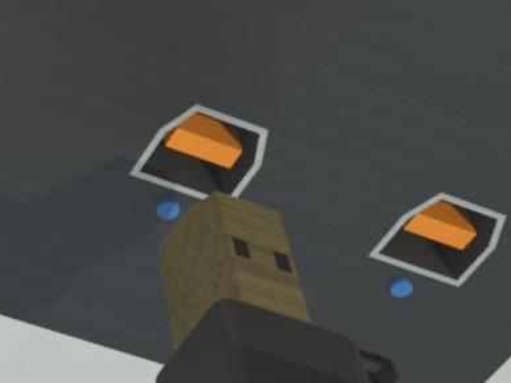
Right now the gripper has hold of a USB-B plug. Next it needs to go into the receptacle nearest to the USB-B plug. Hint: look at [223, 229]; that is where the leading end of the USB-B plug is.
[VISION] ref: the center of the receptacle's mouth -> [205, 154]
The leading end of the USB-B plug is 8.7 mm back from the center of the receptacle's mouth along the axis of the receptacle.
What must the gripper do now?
It's lined up and straight, so slide it straight in.
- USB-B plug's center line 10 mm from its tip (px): [248, 333]
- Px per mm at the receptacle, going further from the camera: 8.7
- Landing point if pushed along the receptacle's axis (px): [205, 154]
